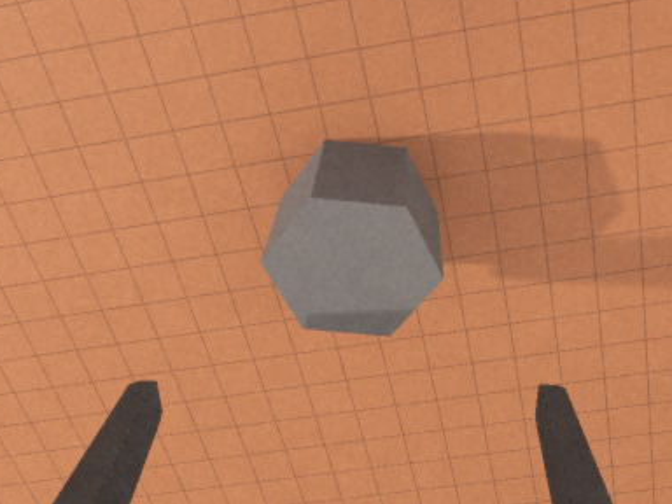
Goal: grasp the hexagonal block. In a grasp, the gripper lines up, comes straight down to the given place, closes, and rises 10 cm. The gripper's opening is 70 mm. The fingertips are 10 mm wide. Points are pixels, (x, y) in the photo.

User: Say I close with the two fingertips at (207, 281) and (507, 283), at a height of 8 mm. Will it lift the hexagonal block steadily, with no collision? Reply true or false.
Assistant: false
